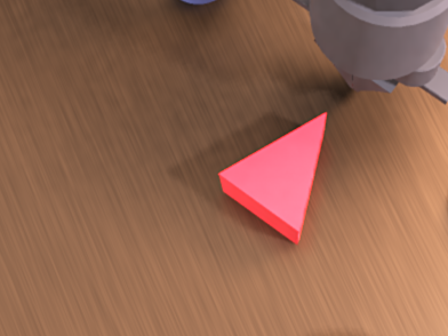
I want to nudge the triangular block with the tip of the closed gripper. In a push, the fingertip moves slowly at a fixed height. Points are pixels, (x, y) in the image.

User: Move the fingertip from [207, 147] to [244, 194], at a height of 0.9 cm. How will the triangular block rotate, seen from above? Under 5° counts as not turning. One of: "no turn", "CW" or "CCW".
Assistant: CCW
